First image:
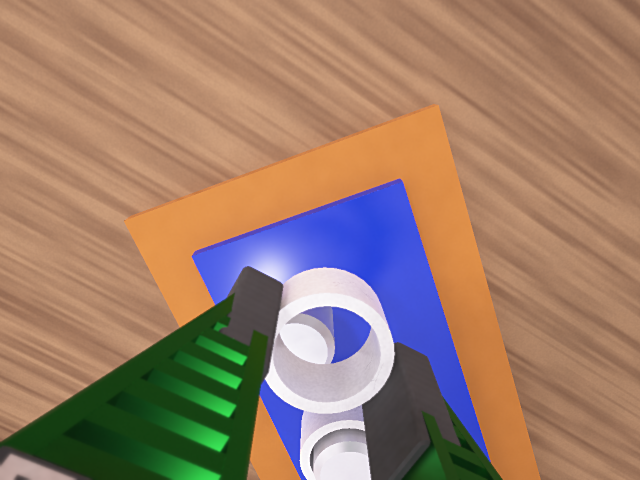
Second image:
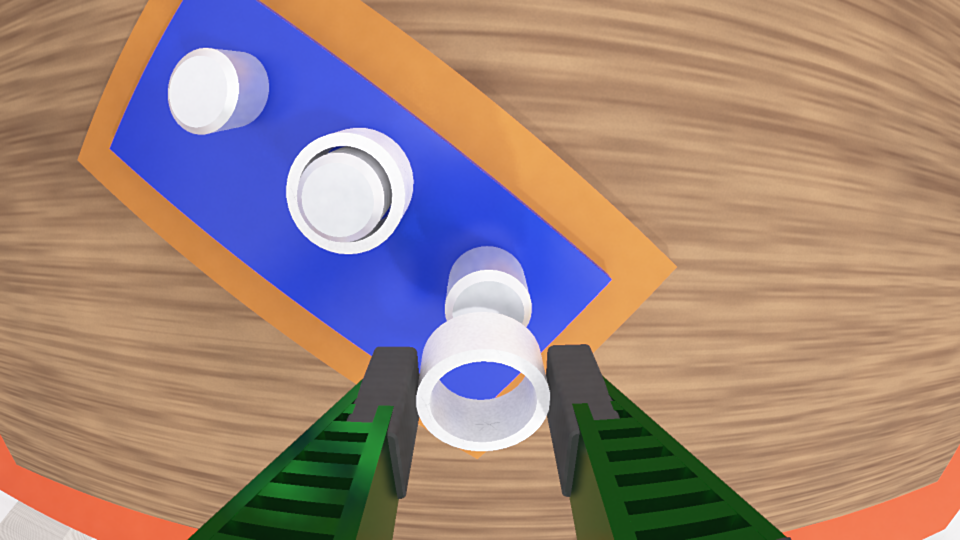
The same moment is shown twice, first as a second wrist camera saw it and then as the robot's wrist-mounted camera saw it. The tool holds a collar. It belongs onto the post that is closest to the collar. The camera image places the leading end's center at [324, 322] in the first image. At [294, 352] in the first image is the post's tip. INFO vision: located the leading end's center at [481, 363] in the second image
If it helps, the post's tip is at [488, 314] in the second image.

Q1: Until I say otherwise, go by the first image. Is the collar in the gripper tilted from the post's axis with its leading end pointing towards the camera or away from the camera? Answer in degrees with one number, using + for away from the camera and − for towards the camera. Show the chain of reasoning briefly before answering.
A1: If it were straight, the collar would be seen about 30° from end-on
It's seen about 27° from end-on
Its back end leans 30 - 27 = 3° towards the camera, so its leading end points away from the camera
Answer: 3
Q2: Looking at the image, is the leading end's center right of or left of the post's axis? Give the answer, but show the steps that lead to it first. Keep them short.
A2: Leading end at [324, 322], post at [294, 352]
Gap along the axis ≈ 2.1 mm
Pushed straight on, it lands at [324, 318]
Its miss has a component of 28.7 px right
Scale that way ≈ 3.77 px/mm
Offset = 28.7 / 3.77 = 7.6 mm
Answer: right
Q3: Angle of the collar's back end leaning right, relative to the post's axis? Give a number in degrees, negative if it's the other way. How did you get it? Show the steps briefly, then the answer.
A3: Leading end at [324, 322]
10 mm back along its center line: [326, 341]
If it were straight, that would be at [325, 343]
The difference has a component of 0.5 px right
At about 4.22 px/mm, that's 0.5 / 4.22 = 0.1 mm
Its back end leans asin(0.1 / 10) = 1° that way, so its leading end points left
Answer: 1
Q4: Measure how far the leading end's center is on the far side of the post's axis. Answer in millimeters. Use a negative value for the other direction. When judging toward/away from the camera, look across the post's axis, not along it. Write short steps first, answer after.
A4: The first image: leading end at [324, 322], post at [294, 352]
The second image: leading end at [481, 363], post at [488, 314]
Let g be the gap along the axis, d the offset away from the first image's camera, and s the offset to the right in the first image
s ≈ 7.6 mm
In the first image it looks -7.9 mm out along the axis: 0.55 g + 0.83 d - 0.05 s = -7.9
In the second image it looks 12.4 mm out along the axis: 0.45 g - 0.81 d + 0.38 s = 12.4
Solving: g = 2.2 mm, d = -10.5 mm
Answer: -10.5
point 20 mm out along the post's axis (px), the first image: [290, 402]
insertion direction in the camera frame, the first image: [-0.01, -0.32, 0.95]
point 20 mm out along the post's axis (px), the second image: [490, 356]
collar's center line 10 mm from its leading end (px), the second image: [482, 387]
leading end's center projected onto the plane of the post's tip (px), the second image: [481, 358]
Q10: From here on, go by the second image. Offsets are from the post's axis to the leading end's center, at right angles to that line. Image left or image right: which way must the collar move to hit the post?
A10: Image right
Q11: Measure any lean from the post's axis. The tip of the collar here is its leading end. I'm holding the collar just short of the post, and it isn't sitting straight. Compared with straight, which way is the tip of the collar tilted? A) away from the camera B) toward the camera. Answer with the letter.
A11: B
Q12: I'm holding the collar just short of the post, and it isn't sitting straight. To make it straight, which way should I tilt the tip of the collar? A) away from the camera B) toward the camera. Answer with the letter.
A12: A
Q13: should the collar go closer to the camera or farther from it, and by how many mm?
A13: closer to the camera, 12.8 mm
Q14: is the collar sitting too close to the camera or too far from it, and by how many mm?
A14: too far from the camera, 12.8 mm
